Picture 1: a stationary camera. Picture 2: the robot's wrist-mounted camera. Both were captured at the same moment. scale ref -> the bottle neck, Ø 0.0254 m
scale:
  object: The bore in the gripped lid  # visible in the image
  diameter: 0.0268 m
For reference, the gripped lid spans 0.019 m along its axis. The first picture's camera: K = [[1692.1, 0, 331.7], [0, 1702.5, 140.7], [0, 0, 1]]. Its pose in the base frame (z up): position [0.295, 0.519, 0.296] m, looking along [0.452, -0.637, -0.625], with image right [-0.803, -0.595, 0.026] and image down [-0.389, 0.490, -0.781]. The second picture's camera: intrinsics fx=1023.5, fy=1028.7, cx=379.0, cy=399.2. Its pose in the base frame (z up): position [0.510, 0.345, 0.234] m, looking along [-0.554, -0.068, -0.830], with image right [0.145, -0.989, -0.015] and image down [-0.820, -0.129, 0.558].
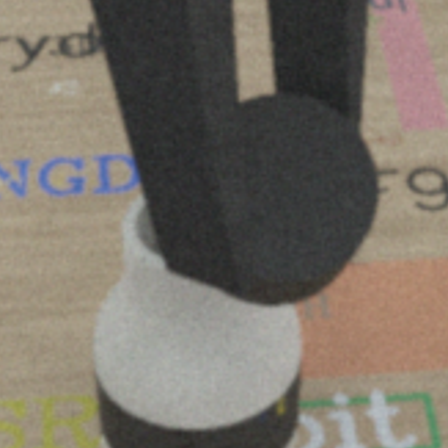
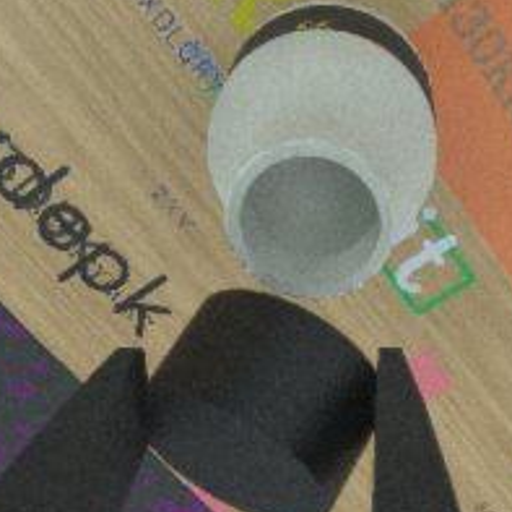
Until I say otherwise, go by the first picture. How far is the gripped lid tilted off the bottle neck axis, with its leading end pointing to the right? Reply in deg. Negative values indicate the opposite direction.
-6.0

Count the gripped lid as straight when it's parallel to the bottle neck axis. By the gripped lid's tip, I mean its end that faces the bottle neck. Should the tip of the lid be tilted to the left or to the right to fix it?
The tip should be tilted to the right.

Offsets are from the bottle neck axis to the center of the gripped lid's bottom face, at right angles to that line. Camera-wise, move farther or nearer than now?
Farther

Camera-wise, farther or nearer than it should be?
Nearer

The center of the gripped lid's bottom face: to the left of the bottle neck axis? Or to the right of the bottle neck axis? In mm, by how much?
13 mm right

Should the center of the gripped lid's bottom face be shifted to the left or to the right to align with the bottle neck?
left

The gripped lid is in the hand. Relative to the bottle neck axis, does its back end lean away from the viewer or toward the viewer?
toward

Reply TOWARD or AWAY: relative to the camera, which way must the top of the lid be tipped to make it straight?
AWAY
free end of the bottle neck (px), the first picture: (193, 223)
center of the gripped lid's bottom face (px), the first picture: (269, 216)
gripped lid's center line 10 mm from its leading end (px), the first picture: (276, 200)
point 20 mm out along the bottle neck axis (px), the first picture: (190, 134)
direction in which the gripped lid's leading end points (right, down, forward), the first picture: [-0.16, 0.31, 0.94]
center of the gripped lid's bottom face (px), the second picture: (292, 361)
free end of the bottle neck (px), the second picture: (310, 224)
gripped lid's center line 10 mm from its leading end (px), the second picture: (259, 414)
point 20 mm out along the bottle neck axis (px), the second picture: (299, 288)
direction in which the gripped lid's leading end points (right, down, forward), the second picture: [0.43, -0.77, 0.47]
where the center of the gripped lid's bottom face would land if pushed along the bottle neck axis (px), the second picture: (298, 325)
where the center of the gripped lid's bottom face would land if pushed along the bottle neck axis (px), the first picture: (269, 263)
